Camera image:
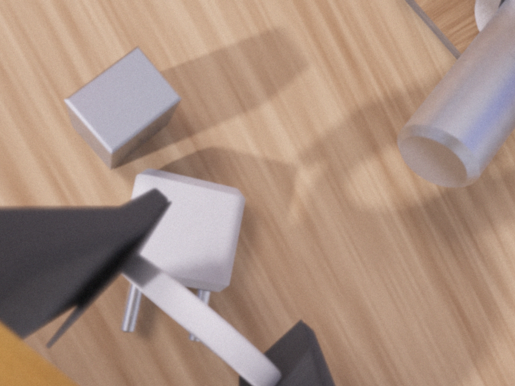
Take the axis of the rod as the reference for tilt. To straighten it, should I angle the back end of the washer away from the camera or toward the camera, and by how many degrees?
Away from the camera, 3 degrees

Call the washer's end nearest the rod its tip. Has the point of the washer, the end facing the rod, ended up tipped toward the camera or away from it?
Away from it

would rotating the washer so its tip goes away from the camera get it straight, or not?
no

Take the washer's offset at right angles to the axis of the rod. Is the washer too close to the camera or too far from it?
Too close

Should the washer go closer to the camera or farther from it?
Farther

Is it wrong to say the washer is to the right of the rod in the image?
Yes

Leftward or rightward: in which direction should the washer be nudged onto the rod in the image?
Rightward
